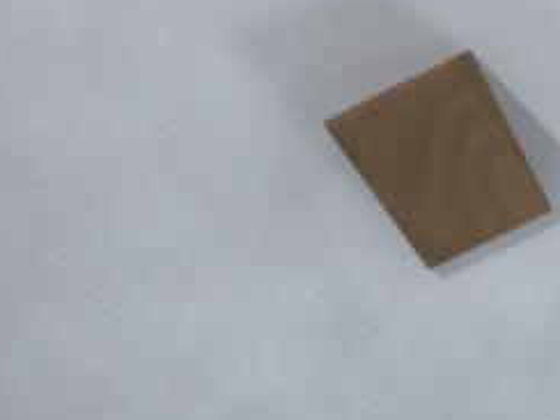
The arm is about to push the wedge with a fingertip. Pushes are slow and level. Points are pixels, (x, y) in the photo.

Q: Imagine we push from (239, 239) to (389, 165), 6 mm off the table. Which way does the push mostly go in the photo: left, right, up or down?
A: right

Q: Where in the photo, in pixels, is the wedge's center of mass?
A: (434, 144)

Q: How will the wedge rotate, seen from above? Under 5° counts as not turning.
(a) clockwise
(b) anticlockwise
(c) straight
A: c
